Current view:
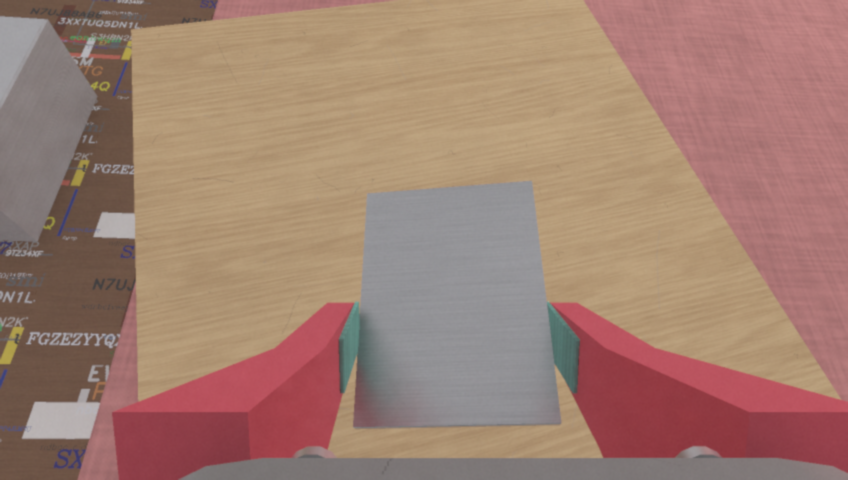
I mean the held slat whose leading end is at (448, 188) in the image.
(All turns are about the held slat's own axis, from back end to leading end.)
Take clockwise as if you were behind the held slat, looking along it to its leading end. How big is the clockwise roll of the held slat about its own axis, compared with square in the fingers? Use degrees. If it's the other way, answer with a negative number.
-8
